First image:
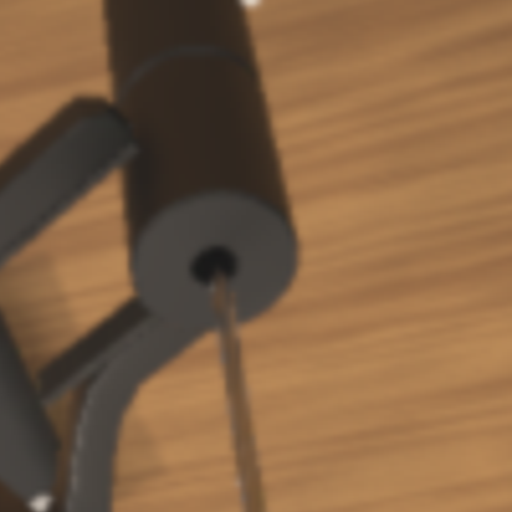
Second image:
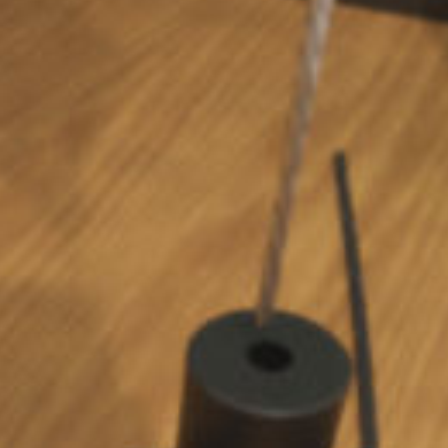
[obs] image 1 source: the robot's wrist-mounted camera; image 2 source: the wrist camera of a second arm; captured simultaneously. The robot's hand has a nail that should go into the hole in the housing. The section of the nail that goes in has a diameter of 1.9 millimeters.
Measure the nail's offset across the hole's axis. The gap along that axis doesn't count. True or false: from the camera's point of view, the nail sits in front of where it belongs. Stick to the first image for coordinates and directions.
True
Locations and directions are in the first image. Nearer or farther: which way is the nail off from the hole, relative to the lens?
Nearer
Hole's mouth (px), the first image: (214, 266)
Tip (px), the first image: (217, 268)
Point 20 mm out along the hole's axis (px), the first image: (236, 399)
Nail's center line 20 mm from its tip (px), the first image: (238, 405)
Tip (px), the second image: (260, 333)
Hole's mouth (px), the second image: (269, 356)
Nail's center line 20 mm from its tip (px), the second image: (292, 154)
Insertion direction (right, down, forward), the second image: [0.00, 0.73, 0.69]
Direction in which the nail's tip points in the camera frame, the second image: [0.00, 0.72, 0.69]
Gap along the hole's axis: 2.3 mm
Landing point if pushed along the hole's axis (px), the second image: (257, 350)
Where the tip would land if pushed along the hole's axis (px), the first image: (215, 254)
